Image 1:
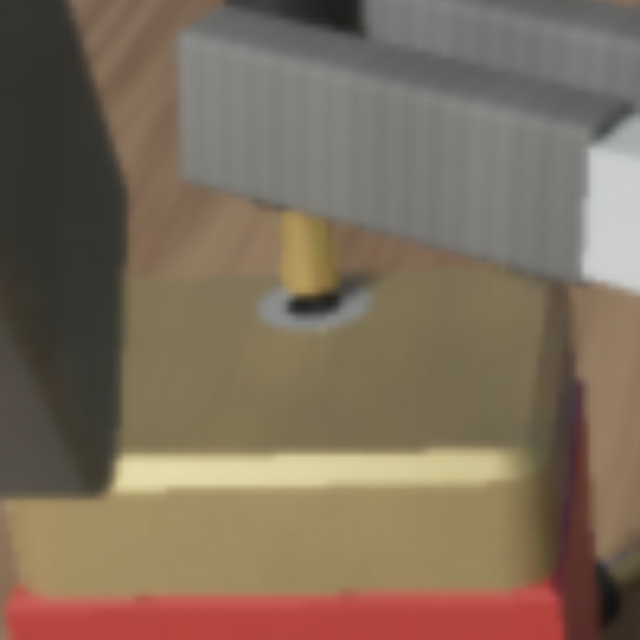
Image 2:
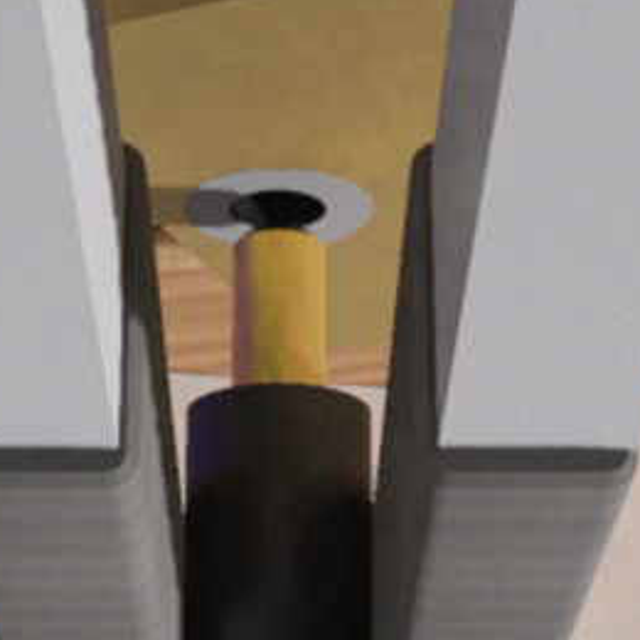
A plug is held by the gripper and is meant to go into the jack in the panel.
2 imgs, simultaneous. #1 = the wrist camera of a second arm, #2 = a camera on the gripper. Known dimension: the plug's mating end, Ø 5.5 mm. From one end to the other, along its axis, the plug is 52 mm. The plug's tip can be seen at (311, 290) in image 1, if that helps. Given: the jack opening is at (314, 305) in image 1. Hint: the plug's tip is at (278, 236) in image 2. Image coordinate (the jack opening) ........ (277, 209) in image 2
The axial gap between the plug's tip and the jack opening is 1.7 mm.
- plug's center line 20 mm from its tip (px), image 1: (292, 101)
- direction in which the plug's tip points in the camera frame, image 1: [0.07, 0.89, 0.46]
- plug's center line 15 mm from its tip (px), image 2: (278, 480)
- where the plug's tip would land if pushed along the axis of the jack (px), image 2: (278, 209)
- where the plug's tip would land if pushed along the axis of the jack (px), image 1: (313, 305)
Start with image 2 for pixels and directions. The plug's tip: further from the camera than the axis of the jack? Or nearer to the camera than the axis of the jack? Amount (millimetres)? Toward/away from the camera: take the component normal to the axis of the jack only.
0 mm
